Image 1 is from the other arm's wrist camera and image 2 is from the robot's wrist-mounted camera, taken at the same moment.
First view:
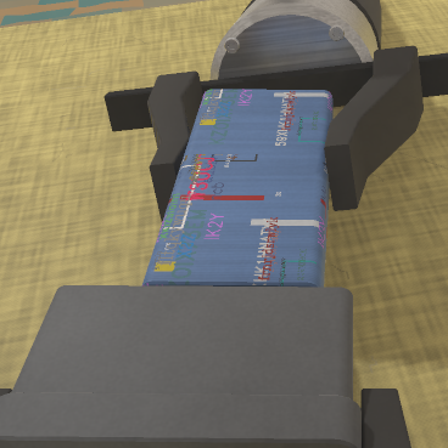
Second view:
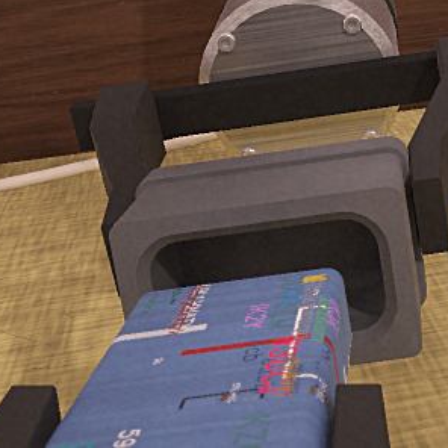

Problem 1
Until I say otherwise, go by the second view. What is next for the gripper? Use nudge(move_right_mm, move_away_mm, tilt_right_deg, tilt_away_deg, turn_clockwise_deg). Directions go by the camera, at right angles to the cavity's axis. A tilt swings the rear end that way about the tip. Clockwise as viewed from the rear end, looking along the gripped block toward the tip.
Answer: nudge(1.8, -1.6, 0, 0, 0)
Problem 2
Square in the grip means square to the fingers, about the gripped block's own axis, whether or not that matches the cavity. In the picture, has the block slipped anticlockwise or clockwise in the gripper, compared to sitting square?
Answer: anticlockwise
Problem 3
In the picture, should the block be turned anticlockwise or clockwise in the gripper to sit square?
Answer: clockwise
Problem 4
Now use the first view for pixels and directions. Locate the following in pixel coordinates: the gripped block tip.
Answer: [232, 310]
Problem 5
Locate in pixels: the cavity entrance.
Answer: [211, 349]
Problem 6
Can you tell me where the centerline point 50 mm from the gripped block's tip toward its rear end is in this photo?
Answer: [259, 161]
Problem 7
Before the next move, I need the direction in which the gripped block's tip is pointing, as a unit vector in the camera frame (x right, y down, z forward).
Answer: [-0.01, 0.55, -0.84]
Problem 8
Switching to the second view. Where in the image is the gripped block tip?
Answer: [245, 319]
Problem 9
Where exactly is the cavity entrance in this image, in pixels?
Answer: [266, 290]
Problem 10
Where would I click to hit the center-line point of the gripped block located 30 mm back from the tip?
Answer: [212, 410]
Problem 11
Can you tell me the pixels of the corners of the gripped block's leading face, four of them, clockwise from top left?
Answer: [139, 295], [339, 268], [351, 344], [153, 370]
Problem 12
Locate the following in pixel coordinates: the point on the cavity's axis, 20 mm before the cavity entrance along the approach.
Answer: [250, 340]
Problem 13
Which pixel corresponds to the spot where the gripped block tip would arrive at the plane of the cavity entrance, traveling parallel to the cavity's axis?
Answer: [254, 295]
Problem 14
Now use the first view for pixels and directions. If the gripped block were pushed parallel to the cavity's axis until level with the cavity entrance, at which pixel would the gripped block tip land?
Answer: [224, 351]
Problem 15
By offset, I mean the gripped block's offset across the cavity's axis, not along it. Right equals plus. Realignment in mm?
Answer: -2.4 mm
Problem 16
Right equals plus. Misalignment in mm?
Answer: 2.4 mm
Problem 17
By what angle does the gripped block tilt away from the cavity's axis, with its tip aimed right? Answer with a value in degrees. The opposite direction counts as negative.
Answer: 0
